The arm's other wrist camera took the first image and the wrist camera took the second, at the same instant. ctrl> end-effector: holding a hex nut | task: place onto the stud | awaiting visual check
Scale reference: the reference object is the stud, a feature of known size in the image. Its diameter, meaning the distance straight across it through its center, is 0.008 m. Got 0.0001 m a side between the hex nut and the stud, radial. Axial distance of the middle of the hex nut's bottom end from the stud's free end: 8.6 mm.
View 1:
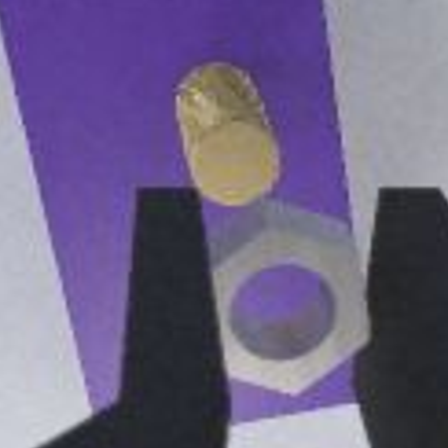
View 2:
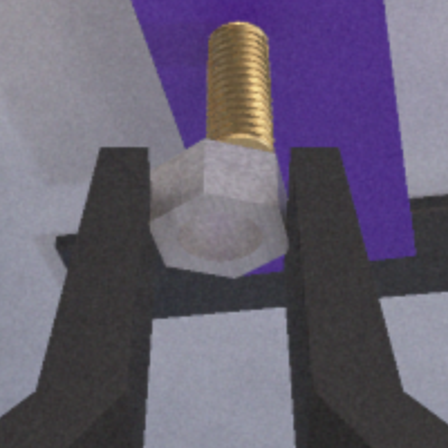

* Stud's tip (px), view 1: (235, 164)
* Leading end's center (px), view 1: (271, 277)
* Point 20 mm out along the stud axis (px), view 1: (265, 258)
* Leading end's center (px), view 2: (220, 182)
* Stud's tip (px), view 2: (240, 157)
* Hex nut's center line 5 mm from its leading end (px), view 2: (220, 222)
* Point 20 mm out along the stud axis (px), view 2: (243, 315)
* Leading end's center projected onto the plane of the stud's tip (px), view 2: (220, 119)
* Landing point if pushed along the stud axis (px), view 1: (258, 236)
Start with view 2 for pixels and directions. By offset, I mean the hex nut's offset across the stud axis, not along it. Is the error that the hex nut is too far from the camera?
No
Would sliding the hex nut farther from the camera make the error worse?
No
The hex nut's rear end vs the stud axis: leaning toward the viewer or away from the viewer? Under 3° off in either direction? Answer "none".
none
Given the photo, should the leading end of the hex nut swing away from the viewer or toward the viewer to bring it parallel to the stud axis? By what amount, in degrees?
0.0°
